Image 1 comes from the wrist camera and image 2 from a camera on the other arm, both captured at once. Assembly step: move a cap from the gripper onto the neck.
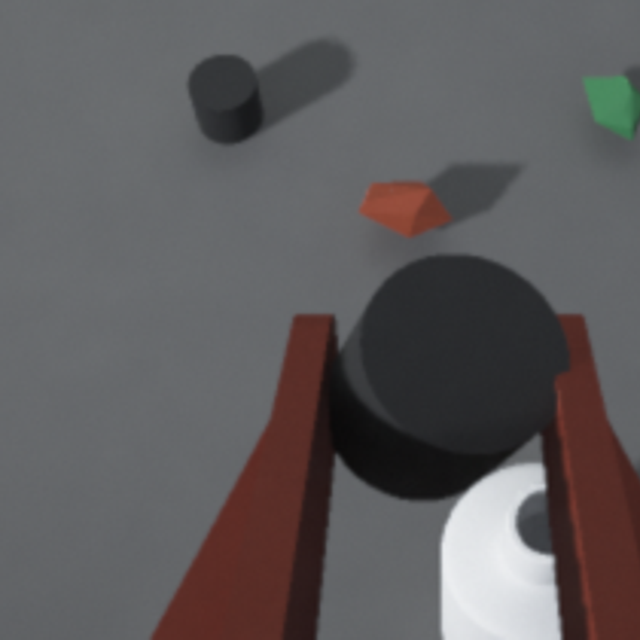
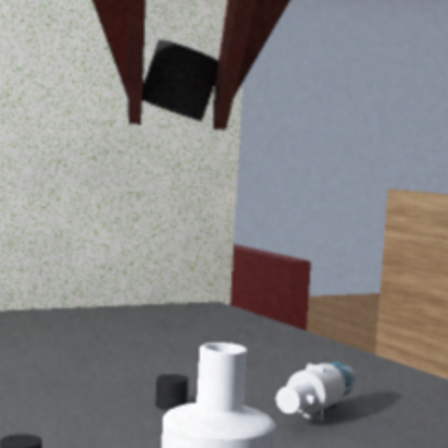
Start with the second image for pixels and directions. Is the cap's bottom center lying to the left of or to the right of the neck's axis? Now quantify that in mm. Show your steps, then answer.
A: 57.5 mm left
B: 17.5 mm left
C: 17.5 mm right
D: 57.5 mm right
Bottom at (170, 110), neck at (223, 347)
Gap along the axis ≈ 62.5 mm
Pushed straight on, it lands at (158, 349)
Its miss has a component of 65.4 px to the left
Scale that way ≈ 3.73 px/mm
Offset = 65.4 / 3.73 = 17.5 mm
Final answer: B

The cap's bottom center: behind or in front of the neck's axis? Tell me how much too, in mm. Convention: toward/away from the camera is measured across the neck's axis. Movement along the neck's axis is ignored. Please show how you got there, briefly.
The second image: bottom at (170, 110), neck at (223, 347)
The first image: bottom at (415, 411), neck at (551, 521)
Let g be the gap along the axis, d the offset away from the second image's camera, and s the offset to the right in the second image
s ≈ -17.5 mm
In the second image it looks 59.7 mm out along the axis: 0.98 g + 0.21 d + 0.01 s = 59.7
In the first image it looks 5.6 mm out along the axis: 0.26 g + 0.92 d + 0.29 s = 5.6
Solving: g = 62.4 mm, d = -6.0 mm
Final answer: In front, 6.0 mm

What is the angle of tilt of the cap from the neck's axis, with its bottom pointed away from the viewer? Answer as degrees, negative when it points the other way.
0

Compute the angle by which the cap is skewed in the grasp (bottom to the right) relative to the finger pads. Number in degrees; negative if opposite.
-16
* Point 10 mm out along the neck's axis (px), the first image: (558, 503)
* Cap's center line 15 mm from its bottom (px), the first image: (465, 354)
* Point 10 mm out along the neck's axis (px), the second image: (225, 311)
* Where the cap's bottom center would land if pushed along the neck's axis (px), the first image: (423, 556)
